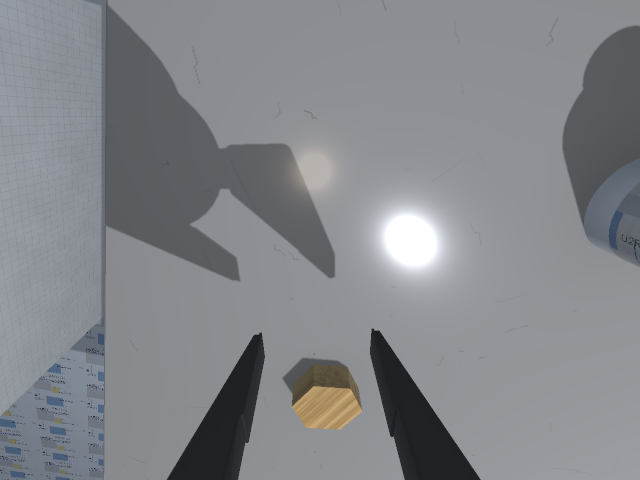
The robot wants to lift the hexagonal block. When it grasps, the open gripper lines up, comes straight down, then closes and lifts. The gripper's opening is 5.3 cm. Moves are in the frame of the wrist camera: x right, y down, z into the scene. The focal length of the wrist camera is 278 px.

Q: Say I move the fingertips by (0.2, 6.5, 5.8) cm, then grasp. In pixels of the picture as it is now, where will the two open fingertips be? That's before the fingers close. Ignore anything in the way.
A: (283, 405) and (358, 402)

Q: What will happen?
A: A finger hits the hexagonal block on the way in.
